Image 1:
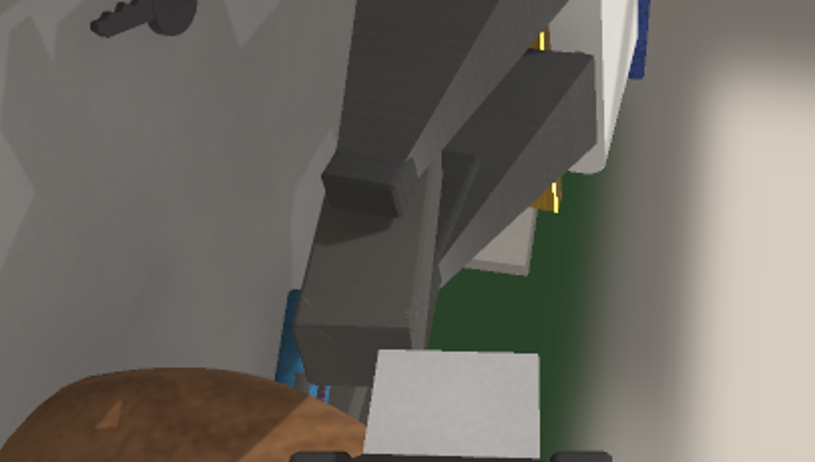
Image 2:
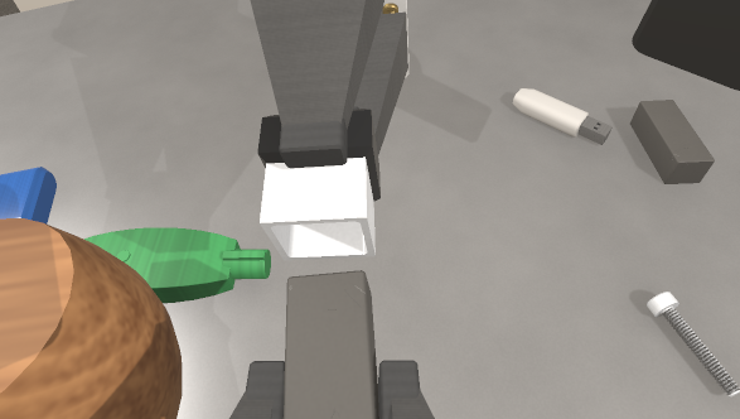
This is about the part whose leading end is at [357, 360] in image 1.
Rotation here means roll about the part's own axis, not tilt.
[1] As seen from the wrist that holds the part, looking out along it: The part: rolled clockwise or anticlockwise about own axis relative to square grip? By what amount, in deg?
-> 6 degrees anticlockwise

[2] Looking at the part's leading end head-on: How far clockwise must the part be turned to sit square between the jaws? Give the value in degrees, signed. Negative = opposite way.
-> -6

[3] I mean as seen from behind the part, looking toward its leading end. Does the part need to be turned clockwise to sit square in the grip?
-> Yes

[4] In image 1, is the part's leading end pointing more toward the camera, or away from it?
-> Toward

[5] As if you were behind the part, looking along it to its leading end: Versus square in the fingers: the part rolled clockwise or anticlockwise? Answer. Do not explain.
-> Anticlockwise
